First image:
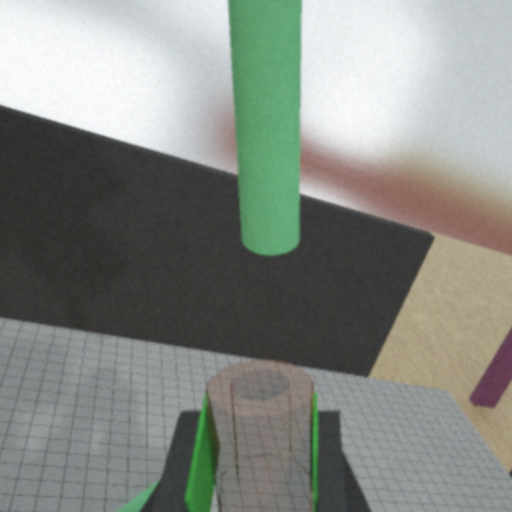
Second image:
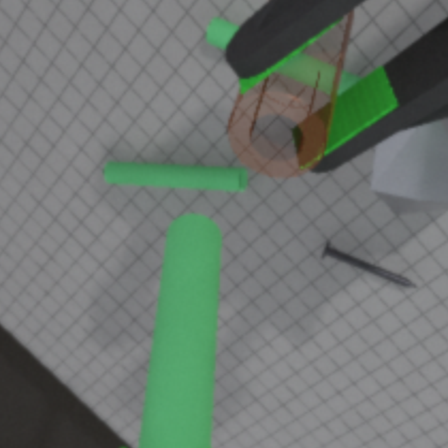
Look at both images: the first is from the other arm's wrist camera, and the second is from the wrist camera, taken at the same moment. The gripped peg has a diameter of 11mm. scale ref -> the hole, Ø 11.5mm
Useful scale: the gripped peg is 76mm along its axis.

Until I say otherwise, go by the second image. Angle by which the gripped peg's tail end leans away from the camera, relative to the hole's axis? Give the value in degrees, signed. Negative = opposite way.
-11.9
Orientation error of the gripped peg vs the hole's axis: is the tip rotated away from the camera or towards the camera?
Away
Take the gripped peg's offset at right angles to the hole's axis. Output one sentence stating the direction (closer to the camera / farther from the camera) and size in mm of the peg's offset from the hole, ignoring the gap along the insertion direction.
The peg is 9.8 mm farther from the camera.
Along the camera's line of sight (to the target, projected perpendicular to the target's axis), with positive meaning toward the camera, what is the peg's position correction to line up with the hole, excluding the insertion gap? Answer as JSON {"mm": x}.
{"mm": 9.8}
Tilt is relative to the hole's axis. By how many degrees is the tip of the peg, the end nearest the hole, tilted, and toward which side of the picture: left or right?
7.7° to the left
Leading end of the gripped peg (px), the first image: (270,242)
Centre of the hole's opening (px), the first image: (260,384)
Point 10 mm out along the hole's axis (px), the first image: (258,338)
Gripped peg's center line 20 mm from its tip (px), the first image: (268,139)
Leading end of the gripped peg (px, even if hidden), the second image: (194,235)
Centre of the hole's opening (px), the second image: (276,138)
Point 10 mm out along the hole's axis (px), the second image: (267,169)
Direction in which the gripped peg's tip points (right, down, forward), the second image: [0.01, -0.73, 0.68]
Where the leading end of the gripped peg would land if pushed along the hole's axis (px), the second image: (219,158)
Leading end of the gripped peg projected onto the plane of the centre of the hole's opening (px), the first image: (274,350)
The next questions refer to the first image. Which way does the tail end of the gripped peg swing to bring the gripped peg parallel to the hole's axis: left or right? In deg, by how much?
0.1° left
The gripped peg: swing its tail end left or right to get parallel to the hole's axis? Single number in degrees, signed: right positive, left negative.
-0.1
